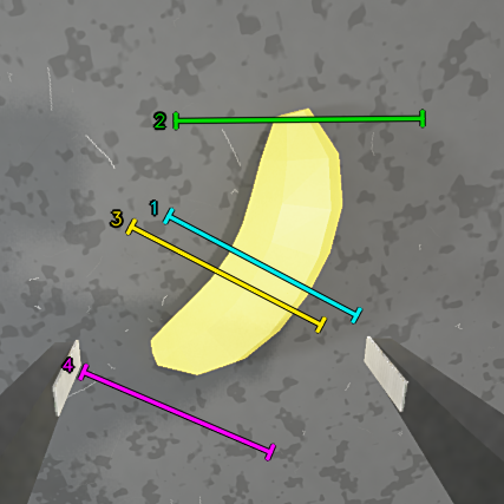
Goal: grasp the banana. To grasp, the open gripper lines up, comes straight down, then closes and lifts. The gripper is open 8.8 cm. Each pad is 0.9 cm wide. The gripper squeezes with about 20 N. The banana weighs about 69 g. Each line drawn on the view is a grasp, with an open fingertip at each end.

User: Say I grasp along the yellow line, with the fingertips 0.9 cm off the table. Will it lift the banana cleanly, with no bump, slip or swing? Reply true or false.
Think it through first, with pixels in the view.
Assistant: Open fingertips: (131, 226) and (321, 324)
Way in: clear.
The fingers overlap it by 2.2 cm from their tips.
Width at the pads: 3.6 cm
Once gripped, the pads press on it about 10° from head-on.
Weight: about 69 g
Center of mass: (258, 268), 1.1 cm horizontally from the middle of where it's gripped
The pads can hold that.
Answer: true
